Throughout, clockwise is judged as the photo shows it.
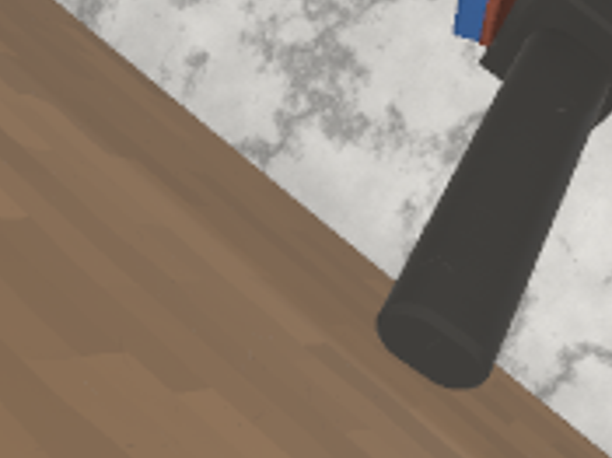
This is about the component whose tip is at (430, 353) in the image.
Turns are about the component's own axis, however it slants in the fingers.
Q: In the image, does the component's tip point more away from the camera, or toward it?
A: toward
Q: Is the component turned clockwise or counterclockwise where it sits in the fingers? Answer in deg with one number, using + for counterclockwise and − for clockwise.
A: -25
